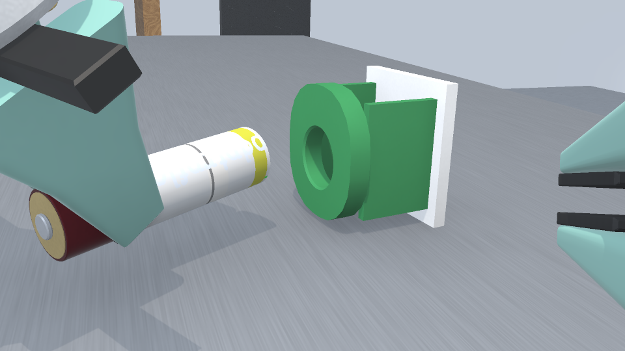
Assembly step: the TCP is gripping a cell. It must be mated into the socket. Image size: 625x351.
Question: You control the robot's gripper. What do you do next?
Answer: Swing the cell's tail end 10 degrees toward the top of the picture and 19 degrees away from the viewer, pivoting on its tip. Shift the cell 3.3 mm toward the bottom of the picture and 1.0 mm away from the viewer. Then slide it straight in.
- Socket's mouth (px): (317, 157)
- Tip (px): (250, 155)
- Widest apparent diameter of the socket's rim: 60 px
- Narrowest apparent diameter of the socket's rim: 28 px
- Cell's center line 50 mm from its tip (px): (104, 205)
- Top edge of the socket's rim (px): (313, 127)
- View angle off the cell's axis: 51 degrees
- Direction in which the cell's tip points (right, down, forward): [0.66, -0.28, 0.70]
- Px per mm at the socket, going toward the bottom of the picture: 3.0
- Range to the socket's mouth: 19.4 cm
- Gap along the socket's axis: 23.6 mm
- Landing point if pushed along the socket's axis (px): (317, 147)
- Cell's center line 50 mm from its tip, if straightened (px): (79, 175)
